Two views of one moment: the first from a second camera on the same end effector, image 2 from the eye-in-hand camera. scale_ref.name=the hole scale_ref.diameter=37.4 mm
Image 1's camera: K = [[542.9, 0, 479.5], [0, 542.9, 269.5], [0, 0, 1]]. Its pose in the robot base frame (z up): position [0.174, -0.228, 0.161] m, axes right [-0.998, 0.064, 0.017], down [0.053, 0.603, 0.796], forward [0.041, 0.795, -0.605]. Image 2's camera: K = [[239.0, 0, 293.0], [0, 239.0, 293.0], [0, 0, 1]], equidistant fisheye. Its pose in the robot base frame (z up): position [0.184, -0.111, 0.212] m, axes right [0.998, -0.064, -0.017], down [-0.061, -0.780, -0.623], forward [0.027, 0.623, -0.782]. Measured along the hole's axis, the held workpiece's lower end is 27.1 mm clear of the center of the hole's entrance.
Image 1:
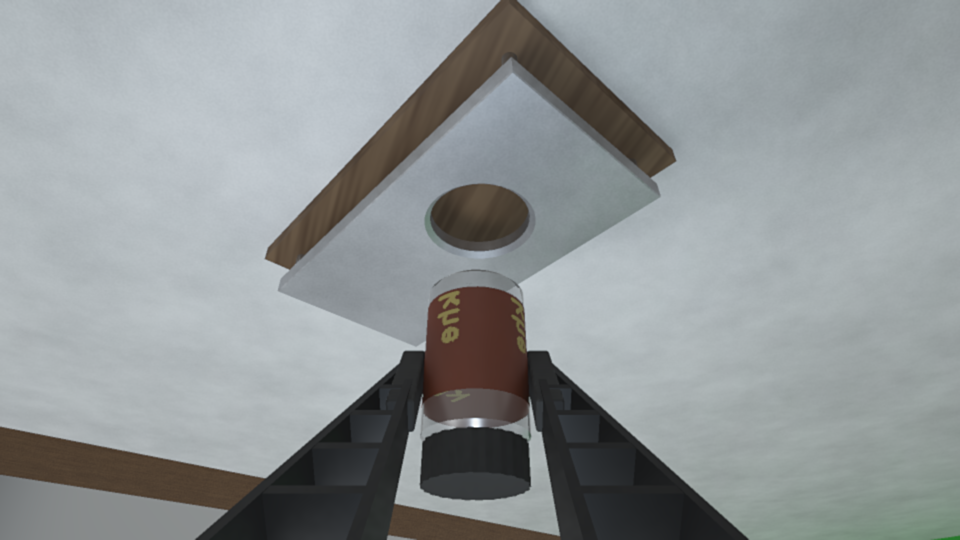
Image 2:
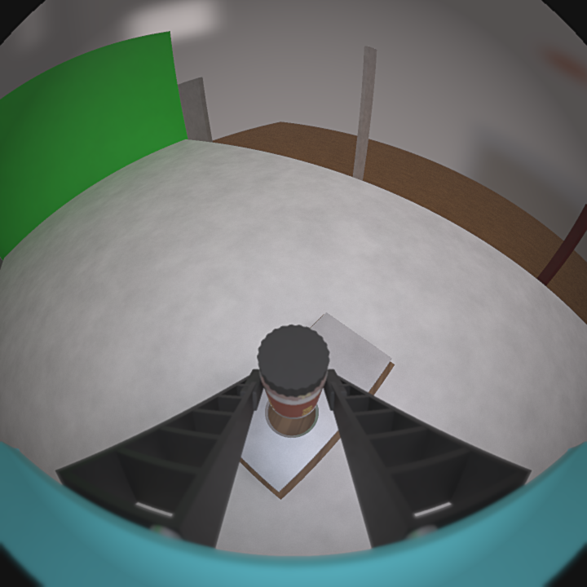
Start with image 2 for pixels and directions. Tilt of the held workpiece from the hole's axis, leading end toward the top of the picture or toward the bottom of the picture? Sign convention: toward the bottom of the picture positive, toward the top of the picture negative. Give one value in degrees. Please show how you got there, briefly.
Leading end at (293, 396)
50 mm back along its center line: (293, 368)
If it were straight, that would be at (291, 371)
The difference has a component of 3.0 px toward the top of the picture
At about 1.92 px/mm, that's 3.0 / 1.92 = 1.6 mm
Its tail end leans asin(1.6 / 50) = 2° that way, so its leading end points toward the bottom of the picture
Final answer: +2

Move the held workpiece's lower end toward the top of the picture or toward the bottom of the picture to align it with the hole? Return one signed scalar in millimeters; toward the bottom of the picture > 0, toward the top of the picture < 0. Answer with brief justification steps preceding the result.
Leading end at (293, 396), hole at (291, 411)
Gap along the axis ≈ 27.1 mm
Pushed straight in, it lands at (294, 404)
Its miss has a component of 7.7 px toward the top of the picture
Scale that way ≈ 1.23 px/mm
Offset = 7.7 / 1.23 = 6.3 mm
Final answer: +6.3

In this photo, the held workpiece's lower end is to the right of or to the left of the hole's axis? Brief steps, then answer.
Leading end at (293, 396), hole at (291, 411)
Gap along the axis ≈ 27.1 mm
Pushed straight in, it lands at (294, 404)
Its miss has a component of 2.3 px to the right
Scale that way ≈ 1.31 px/mm
Offset = 2.3 / 1.31 = 1.8 mm
Final answer: Right

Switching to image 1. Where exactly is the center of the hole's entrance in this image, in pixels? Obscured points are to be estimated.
(480, 223)

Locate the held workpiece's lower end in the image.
(476, 293)

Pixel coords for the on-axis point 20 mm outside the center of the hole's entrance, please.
(481, 266)

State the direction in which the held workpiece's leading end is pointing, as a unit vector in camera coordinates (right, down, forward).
[0.00, -0.81, 0.58]

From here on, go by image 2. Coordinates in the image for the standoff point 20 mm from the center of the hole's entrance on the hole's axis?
(291, 406)

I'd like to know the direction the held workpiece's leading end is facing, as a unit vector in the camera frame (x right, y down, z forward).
[0.00, 0.65, 0.76]

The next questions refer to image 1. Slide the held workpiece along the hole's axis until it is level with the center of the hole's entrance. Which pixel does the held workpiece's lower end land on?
(475, 235)
